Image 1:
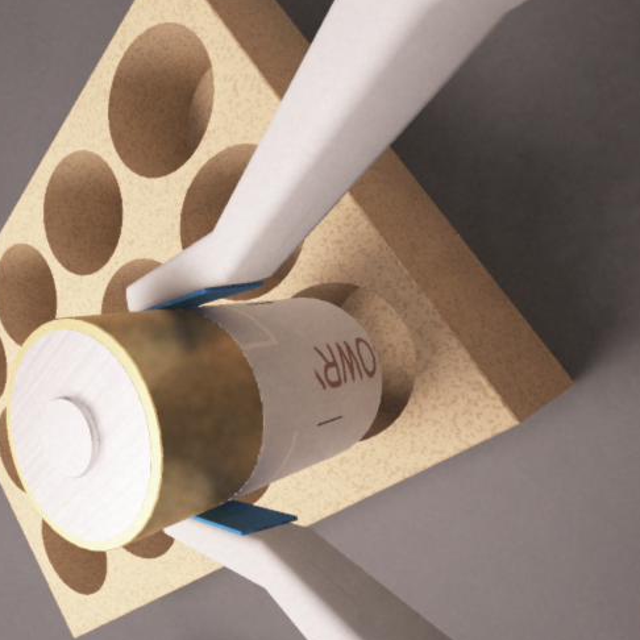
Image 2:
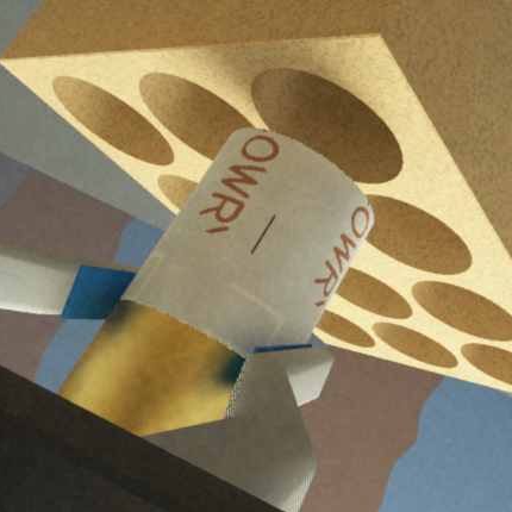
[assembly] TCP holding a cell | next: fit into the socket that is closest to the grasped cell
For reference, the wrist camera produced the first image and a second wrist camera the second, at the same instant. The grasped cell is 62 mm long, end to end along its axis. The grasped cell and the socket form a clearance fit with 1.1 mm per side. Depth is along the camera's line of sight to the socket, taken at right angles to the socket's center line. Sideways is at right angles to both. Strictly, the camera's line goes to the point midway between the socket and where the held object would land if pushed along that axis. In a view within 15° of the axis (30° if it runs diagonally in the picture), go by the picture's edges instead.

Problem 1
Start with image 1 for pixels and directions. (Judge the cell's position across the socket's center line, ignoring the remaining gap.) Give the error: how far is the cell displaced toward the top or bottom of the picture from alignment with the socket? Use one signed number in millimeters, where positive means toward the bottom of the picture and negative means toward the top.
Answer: +1.2 mm
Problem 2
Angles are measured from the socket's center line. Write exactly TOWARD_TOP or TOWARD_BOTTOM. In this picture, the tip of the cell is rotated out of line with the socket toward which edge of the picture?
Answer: TOWARD_BOTTOM
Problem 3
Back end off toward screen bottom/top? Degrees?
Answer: Toward screen top, 2.0°
